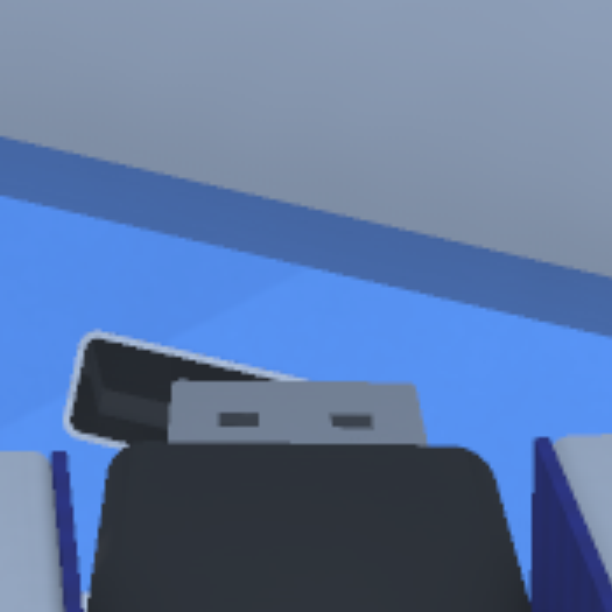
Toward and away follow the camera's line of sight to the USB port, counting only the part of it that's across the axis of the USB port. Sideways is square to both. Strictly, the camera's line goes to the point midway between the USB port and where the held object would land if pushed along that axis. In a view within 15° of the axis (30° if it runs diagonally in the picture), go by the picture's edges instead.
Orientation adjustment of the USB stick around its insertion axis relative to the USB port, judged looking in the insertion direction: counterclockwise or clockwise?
clockwise

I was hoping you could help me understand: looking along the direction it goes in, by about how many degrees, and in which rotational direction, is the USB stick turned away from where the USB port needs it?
15° counterclockwise

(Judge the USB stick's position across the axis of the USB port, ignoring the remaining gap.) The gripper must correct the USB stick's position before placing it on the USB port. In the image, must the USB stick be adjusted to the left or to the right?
To the left

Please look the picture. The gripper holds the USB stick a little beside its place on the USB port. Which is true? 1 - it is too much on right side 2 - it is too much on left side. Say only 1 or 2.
1

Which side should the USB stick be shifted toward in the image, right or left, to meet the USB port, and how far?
Left, 5 mm

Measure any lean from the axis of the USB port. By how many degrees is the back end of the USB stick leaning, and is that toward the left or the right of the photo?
8°, toward the left.

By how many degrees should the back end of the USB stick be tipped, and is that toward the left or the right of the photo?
8°, toward the right.

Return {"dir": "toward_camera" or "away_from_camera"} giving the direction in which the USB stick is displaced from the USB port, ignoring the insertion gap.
{"dir": "toward_camera"}
